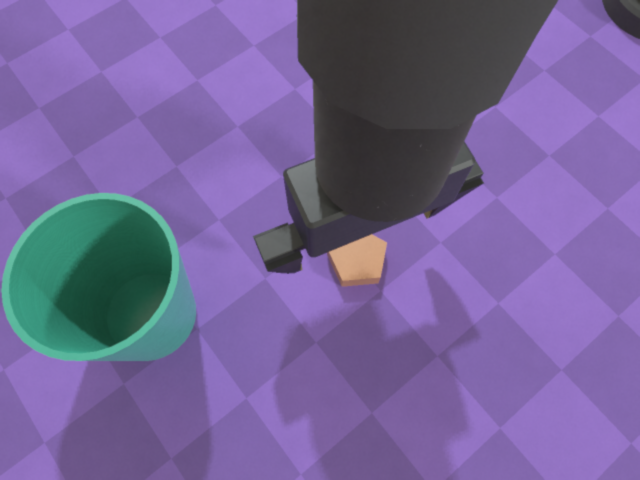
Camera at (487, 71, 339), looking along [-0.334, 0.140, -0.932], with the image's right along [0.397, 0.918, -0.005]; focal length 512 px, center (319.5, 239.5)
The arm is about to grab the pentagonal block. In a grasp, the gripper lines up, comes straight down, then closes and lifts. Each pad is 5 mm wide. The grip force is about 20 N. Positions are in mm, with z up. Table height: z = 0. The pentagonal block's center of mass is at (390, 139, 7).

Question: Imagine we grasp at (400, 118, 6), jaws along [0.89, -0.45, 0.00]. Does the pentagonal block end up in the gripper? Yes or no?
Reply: No
